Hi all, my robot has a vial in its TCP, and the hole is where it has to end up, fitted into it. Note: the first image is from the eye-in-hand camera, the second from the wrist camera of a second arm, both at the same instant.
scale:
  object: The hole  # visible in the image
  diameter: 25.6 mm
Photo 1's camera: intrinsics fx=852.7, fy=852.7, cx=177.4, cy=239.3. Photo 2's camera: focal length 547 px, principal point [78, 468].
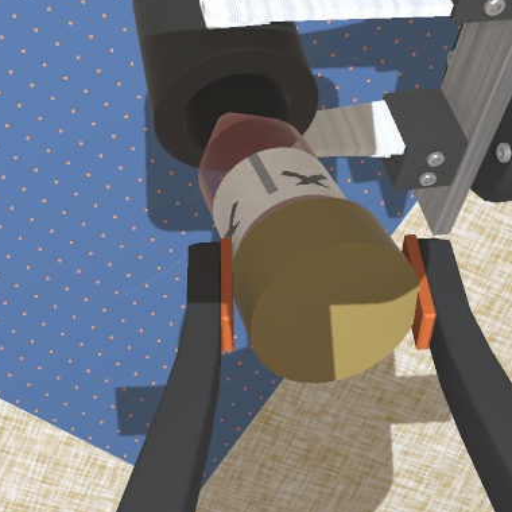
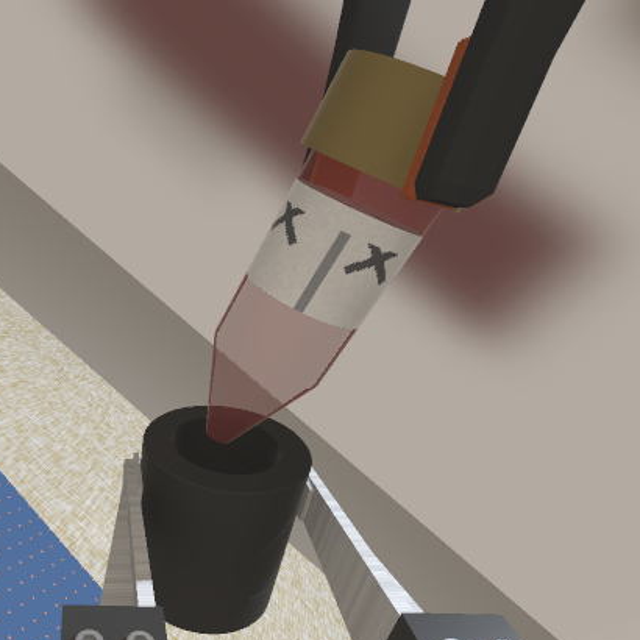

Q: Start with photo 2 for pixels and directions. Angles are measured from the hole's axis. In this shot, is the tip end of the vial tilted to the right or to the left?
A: It's tilted to the left.
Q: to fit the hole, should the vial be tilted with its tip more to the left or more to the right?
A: right
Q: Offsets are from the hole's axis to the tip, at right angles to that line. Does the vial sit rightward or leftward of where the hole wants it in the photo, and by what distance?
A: Leftward, 2.2 mm
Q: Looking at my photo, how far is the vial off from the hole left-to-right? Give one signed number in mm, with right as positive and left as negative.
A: -2.2 mm
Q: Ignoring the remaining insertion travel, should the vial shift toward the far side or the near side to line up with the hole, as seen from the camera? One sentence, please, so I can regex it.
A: It should shift toward the near side.
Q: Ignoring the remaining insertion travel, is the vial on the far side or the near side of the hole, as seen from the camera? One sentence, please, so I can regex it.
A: It is on the far side.
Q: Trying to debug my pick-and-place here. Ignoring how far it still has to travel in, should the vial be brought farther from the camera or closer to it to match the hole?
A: Closer
